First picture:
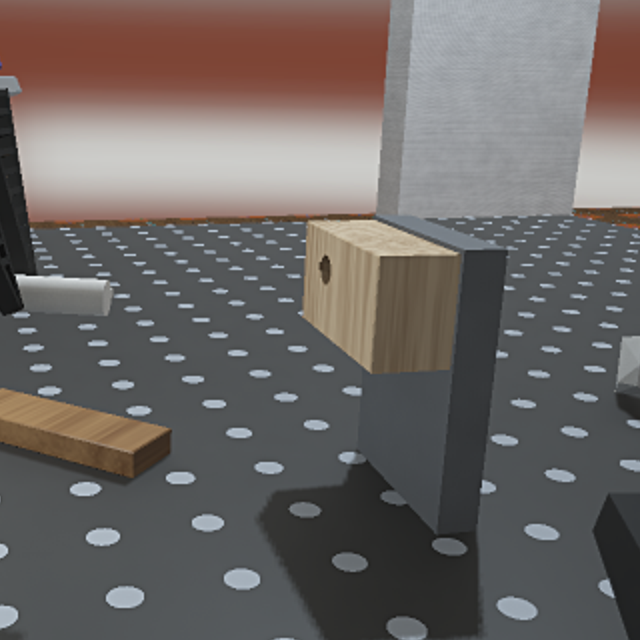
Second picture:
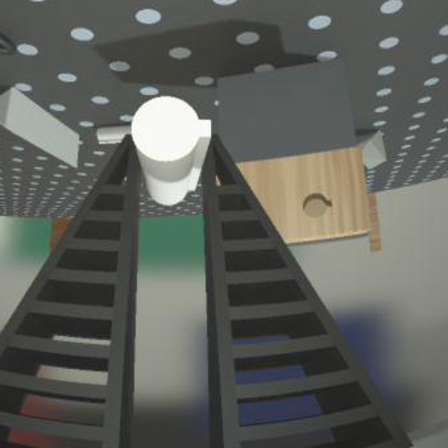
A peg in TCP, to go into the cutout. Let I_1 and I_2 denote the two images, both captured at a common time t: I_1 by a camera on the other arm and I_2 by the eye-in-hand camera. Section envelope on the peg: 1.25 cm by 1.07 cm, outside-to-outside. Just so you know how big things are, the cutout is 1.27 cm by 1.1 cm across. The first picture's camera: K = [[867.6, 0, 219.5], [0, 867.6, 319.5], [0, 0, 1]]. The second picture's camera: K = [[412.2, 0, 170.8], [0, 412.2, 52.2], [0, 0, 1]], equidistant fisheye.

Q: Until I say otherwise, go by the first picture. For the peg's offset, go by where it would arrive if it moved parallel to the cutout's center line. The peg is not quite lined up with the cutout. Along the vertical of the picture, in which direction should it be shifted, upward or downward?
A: Upward
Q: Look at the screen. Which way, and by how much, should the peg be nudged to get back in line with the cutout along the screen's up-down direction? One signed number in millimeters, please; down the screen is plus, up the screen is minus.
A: -7.1 mm
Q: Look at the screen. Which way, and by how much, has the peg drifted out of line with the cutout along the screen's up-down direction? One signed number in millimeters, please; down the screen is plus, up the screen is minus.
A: +7.1 mm
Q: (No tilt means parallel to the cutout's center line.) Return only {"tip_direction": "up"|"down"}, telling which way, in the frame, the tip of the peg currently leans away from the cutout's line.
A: {"tip_direction": "down"}
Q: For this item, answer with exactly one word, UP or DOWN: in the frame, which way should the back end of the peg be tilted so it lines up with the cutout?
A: DOWN
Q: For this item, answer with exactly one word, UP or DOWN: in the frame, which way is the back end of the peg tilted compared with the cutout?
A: UP
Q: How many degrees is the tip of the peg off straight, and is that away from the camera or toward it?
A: 18.9°, toward the camera
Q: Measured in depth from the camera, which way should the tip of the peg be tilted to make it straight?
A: Away from the camera
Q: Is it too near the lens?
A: Yes
